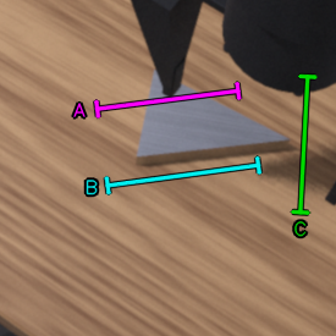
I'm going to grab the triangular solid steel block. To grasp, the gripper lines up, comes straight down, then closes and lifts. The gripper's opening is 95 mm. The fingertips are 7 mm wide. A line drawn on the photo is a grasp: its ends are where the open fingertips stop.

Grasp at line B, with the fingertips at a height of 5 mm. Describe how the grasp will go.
The fingers miss it, and close on air.
